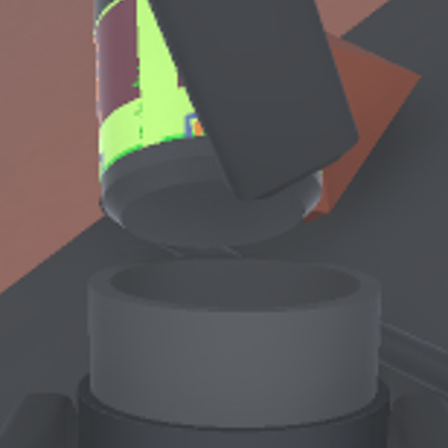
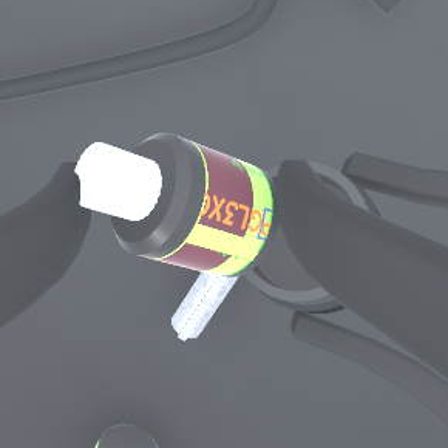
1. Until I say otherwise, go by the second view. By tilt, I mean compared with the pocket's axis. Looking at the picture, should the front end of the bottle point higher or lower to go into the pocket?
higher
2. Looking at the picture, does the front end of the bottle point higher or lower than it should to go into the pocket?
lower
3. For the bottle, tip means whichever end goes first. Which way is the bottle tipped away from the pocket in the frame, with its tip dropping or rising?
dropping
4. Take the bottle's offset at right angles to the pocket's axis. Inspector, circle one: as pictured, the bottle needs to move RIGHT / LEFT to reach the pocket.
Right
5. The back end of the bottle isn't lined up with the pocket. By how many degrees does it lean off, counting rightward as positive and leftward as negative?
-29°
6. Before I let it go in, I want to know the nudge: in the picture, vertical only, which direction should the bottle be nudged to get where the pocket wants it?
Down
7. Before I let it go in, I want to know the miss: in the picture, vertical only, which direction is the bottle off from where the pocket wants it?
Up
